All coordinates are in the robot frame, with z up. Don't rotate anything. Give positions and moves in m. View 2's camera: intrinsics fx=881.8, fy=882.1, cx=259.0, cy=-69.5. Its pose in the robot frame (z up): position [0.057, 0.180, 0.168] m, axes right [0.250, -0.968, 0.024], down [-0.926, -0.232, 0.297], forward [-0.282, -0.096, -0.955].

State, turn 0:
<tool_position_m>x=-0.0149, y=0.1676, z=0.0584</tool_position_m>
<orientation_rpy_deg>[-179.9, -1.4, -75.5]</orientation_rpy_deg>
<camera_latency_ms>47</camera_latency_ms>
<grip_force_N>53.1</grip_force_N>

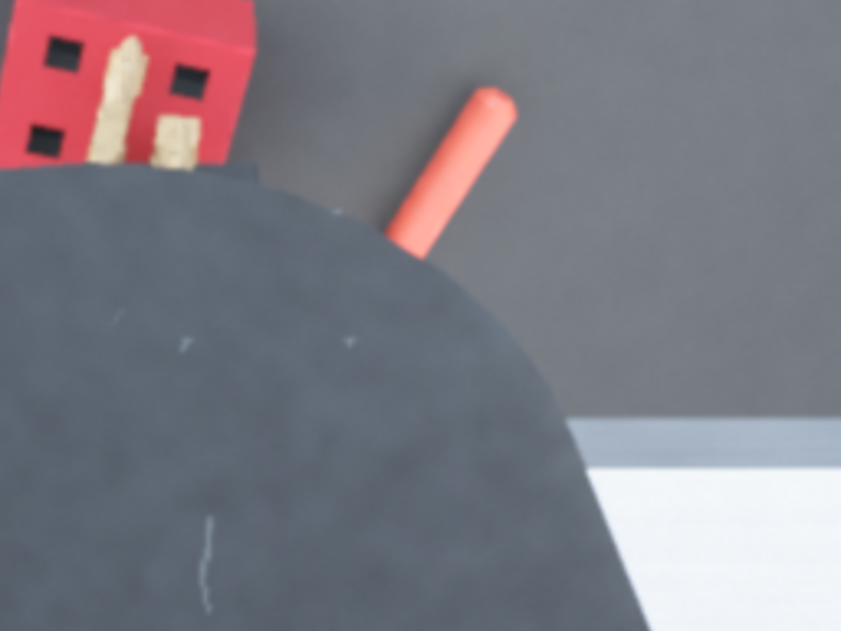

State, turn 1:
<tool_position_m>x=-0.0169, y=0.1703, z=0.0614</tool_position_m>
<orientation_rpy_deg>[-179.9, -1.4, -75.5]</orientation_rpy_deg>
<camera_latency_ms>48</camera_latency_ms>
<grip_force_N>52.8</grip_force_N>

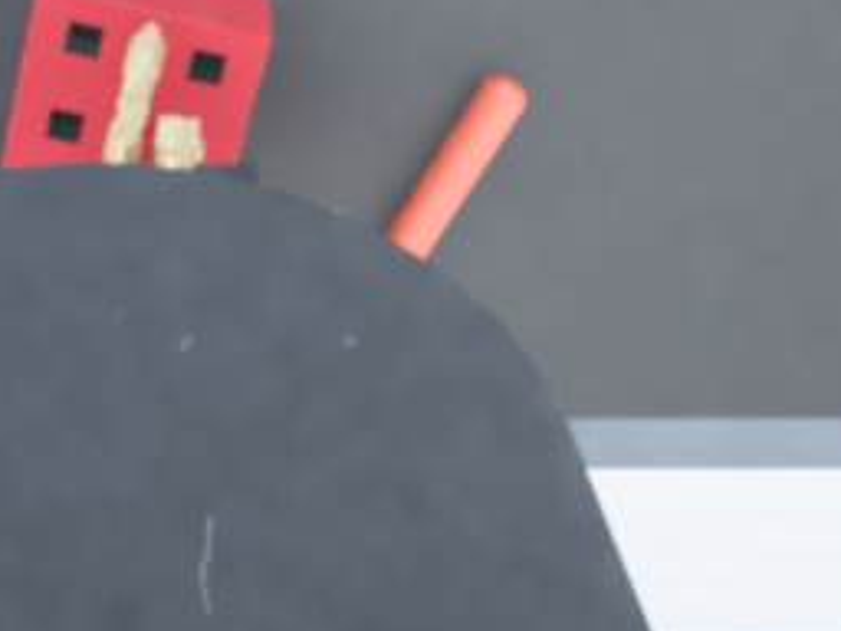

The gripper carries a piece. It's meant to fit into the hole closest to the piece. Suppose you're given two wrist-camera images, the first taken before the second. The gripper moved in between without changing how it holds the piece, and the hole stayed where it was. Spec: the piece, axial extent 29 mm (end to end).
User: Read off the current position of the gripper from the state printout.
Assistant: x=-0.0169, y=0.1703, z=0.0614
